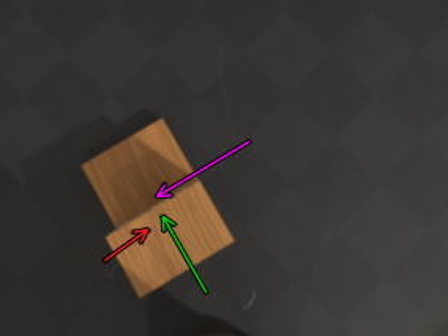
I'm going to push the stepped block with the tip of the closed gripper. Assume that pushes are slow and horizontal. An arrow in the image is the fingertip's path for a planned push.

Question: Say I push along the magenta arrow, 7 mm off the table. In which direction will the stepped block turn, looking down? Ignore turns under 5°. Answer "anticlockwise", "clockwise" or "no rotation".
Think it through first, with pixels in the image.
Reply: The push goes from [249, 141] to [157, 196].
In the image, it goes mostly left.
The center of mass is at [165, 220].
The push's line passes above the center of mass.
Pushing left, above the center of mass, turns it counterclockwise.
Answer: anticlockwise
